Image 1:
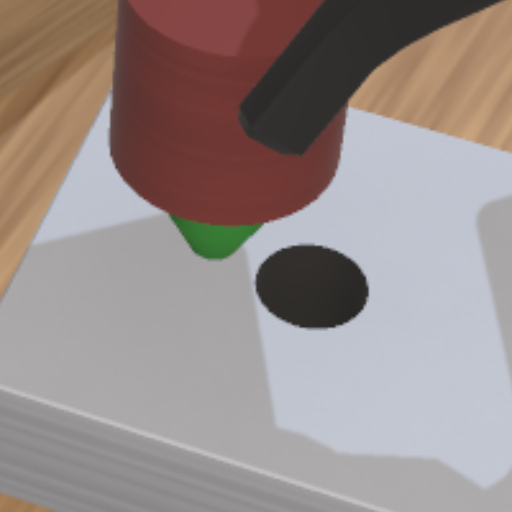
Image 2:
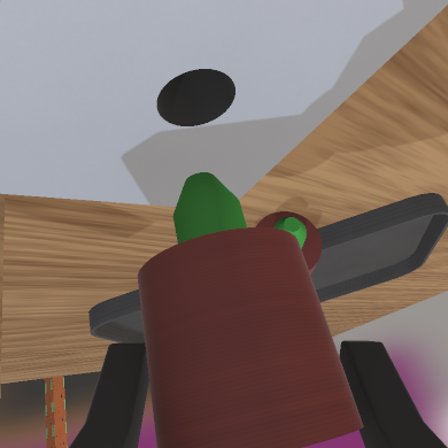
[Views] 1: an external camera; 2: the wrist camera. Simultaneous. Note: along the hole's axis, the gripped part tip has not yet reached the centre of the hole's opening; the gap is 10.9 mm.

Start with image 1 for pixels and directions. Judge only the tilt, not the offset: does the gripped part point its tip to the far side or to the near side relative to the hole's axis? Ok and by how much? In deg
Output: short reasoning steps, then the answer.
If it were straight, the gripped part would be seen about 43° from end-on
It's seen about 44° from end-on
Its rear end leans 44 - 43 = 1° to the far side, so its tip points to the near side
=> Near side, 1°
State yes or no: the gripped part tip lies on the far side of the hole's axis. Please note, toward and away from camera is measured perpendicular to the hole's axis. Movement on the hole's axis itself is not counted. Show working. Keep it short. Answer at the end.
Image 1: tip at (213, 243), hole at (311, 286)
Image 2: tip at (199, 180), hole at (196, 99)
Let g be the gap along the axis, d the offset away from image 1's camera, and s the offset to the right in image 1
s ≈ -16.4 mm
In image 1 it looks 4.3 mm out along the axis: 0.67 g + 0.74 d + 0.02 s = 4.3
In image 2 it looks 18.8 mm out along the axis: 0.75 g - 0.33 d - 0.57 s = 18.8
Solving: g = 11.0 mm, d = -3.7 mm
=> No
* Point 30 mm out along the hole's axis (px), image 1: (333, 157)
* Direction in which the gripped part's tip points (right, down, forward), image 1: [0.02, 0.69, 0.73]
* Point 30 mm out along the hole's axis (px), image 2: (232, 216)
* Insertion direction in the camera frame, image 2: [-0.24, -0.82, 0.52]
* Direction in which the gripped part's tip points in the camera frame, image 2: [-0.20, -0.83, 0.53]
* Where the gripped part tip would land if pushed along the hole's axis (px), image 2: (190, 145)
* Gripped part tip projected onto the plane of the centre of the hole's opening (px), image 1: (207, 288)
